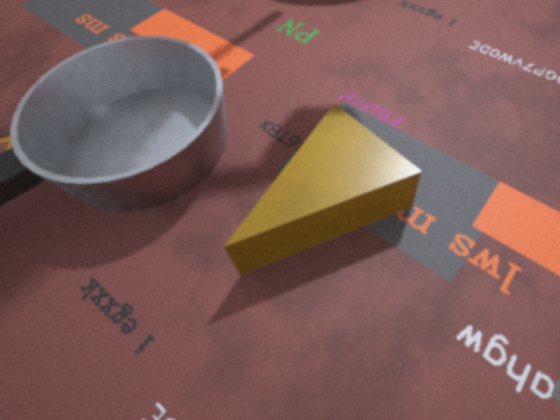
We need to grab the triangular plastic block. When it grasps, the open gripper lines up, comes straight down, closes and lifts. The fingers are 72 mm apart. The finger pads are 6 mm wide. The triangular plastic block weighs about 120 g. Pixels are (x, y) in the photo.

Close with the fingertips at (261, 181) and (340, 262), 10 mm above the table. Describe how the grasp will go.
It's held firmly, and lifts cleanly.
